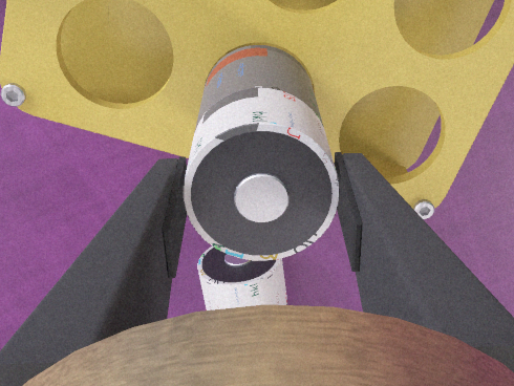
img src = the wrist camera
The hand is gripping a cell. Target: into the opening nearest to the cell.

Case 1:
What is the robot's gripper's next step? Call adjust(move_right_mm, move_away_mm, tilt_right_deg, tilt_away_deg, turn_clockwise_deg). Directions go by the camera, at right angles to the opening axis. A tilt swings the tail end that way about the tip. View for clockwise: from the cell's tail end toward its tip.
adjust(0.2, 0.0, 0, 0, 0)
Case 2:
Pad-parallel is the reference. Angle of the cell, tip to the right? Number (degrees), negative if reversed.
0
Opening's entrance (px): (259, 97)
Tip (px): (258, 99)
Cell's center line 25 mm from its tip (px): (259, 131)
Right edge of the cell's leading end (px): (313, 97)
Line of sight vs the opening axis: 19 degrees
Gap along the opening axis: 1.4 mm
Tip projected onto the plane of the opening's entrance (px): (258, 97)
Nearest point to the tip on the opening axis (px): (259, 99)
